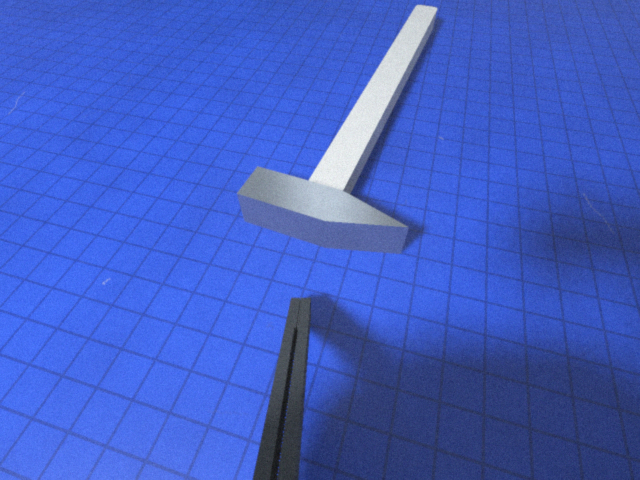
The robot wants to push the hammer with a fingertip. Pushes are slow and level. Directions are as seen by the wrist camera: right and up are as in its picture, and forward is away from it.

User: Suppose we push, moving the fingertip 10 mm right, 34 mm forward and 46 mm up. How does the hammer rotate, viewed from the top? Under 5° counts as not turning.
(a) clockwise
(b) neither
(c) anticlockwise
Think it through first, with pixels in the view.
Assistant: The push goes from (301, 307) to (324, 207).
In the view, it goes mostly up.
The center of mass is at (325, 183). Projected to the push's height, it's at (325, 189).
The push's line passes through the center of mass.
Pushing up, through the center of mass, slides it with almost no turn.
Answer: b

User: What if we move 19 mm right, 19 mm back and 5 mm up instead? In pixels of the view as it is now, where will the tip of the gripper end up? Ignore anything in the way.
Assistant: (350, 303)
